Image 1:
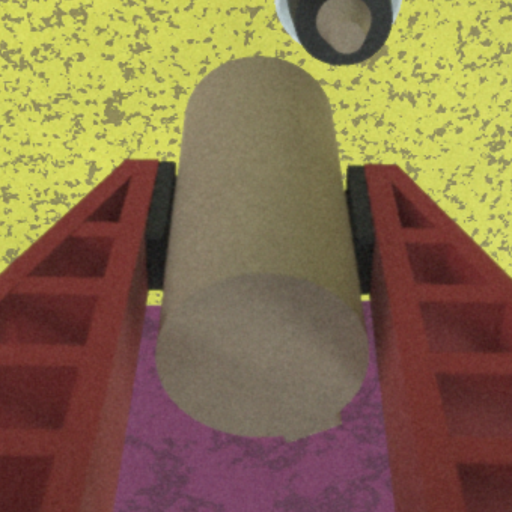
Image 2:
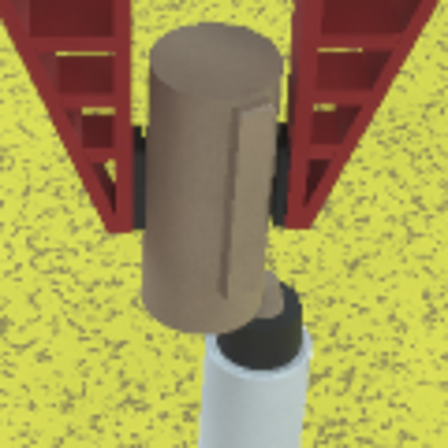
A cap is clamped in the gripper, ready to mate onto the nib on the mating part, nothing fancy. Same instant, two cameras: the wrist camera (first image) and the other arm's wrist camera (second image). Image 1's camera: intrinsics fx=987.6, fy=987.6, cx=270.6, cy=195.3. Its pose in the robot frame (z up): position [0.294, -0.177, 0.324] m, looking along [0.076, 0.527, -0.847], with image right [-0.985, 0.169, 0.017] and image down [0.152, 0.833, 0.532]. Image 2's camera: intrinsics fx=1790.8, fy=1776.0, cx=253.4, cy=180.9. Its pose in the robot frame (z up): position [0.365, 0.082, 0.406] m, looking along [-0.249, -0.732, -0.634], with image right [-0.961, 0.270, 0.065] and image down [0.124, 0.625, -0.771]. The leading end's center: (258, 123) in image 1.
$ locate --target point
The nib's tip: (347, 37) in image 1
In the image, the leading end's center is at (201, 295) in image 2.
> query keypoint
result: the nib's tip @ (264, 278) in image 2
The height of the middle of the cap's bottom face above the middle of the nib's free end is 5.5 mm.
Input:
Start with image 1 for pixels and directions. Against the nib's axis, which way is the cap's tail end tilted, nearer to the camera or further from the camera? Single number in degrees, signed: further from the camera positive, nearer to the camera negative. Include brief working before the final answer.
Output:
Leading end at (258, 123)
30 mm back along its center line: (260, 256)
If it were straight, that would be at (260, 258)
The difference has a component of 2.0 px nearer to the camera
At about 7.83 px/mm, that's 2.0 / 7.83 = 0.3 mm
Its tail end leans asin(0.3 / 30) = 1° that way, so its leading end points further from the camera
Answer: -1
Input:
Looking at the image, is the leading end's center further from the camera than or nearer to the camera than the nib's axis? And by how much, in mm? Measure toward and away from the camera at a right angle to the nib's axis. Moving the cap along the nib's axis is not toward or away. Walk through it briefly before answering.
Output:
Image 1: leading end at (258, 123), nib at (347, 37)
Image 2: leading end at (201, 295), nib at (264, 278)
Let g be the gap along the axis, d the offset away from image 1's camera, and s the offset to the right in image 1
s ≈ -12.6 mm
In image 1 it looks 8.3 mm out along the axis: 0.4 g + 0.91 d + 0.11 s = 8.3
In image 2 it looks -3.6 mm out along the axis: 0.74 g - 0.65 d + 0.19 s = -3.6
Solving: g = 5.6 mm, d = 8.2 mm
Answer: 8.2 mm further
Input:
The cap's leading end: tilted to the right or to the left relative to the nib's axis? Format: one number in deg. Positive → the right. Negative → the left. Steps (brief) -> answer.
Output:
Leading end at (258, 123)
30 mm back along its center line: (260, 256)
If it were straight, that would be at (260, 258)
The difference has a component of 0.6 px to the right
At about 9.59 px/mm, that's 0.6 / 9.59 = 0.1 mm
Its tail end leans asin(0.1 / 30) = 0° that way
Answer: 0
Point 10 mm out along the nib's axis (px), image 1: (354, 70)
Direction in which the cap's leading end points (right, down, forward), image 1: [-0.02, -0.52, 0.85]
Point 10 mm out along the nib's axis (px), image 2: (269, 233)
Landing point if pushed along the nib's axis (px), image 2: (199, 319)
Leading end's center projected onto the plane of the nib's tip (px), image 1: (258, 104)
